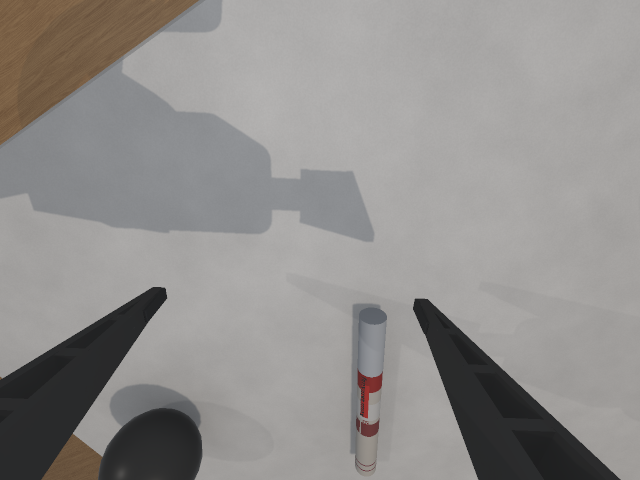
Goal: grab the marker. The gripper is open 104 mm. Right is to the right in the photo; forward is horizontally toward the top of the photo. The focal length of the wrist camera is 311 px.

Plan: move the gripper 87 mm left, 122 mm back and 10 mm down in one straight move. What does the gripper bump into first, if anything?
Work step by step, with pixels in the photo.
Path of the gripper's tip: (290, 298) to (158, 455)
Height above the table: 48 mm to 37 mm
Nothing is in the way.
Answer: Nothing
